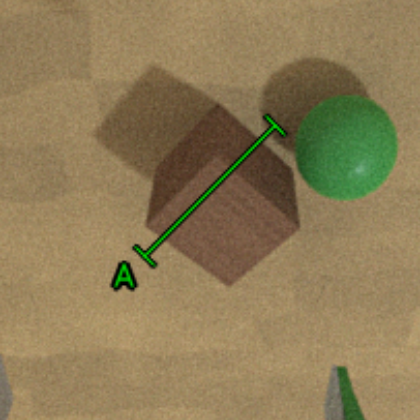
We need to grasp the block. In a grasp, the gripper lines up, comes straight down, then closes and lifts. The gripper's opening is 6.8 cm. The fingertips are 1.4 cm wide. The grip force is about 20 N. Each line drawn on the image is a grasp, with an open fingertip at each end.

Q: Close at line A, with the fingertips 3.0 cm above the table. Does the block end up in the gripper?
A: Yes.
